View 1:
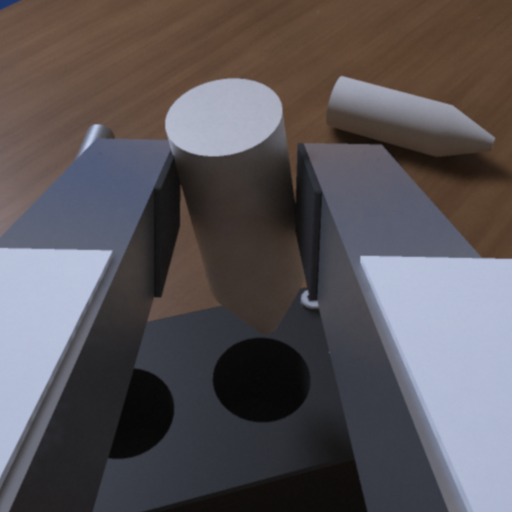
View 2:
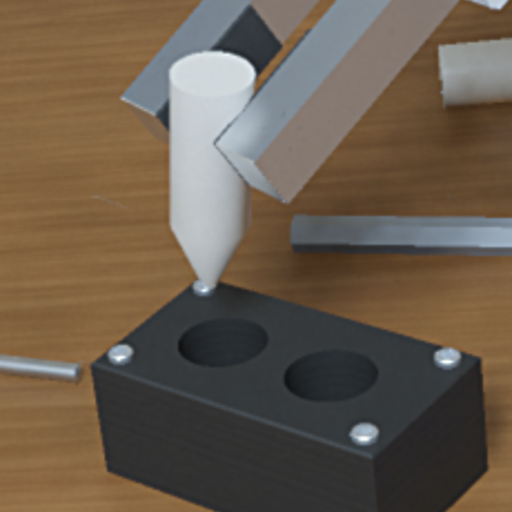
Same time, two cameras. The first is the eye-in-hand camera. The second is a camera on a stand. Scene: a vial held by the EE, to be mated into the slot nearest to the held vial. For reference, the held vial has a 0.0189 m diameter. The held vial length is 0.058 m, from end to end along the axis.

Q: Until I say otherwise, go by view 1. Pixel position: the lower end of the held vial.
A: x=266, y=324
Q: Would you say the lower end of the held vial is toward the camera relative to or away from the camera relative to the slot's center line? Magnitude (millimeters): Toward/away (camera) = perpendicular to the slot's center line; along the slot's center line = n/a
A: Away, 1 mm
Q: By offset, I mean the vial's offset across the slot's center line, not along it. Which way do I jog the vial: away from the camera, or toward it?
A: toward
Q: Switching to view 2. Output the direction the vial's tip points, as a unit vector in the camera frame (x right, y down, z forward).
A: [0.08, 0.81, 0.58]
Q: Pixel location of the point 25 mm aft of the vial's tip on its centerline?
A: x=210, y=193
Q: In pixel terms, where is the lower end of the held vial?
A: x=209, y=279
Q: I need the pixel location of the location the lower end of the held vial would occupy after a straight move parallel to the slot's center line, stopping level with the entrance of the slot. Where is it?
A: x=217, y=342
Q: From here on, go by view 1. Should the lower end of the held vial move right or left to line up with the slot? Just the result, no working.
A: Left
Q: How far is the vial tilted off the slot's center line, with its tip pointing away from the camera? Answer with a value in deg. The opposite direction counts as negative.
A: +2
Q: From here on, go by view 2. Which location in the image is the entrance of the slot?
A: x=222, y=342
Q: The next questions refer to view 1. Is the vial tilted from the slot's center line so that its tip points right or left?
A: Right
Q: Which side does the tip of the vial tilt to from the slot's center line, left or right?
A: Right
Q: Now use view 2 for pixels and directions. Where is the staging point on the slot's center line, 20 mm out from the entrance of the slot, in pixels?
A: x=214, y=272
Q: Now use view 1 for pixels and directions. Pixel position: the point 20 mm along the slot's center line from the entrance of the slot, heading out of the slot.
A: x=263, y=323
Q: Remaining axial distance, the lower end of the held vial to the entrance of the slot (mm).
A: 18 mm
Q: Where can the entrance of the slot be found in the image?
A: x=261, y=378
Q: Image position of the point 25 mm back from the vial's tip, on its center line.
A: x=250, y=247
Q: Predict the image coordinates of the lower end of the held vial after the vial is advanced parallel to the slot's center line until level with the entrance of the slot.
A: x=264, y=374
